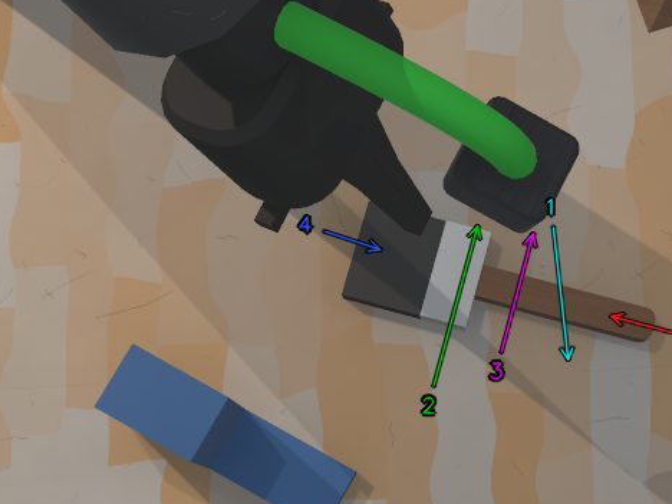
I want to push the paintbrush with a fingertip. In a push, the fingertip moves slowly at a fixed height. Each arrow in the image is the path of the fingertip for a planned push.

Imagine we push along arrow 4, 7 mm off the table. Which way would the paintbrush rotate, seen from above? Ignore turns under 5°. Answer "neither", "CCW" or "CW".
neither
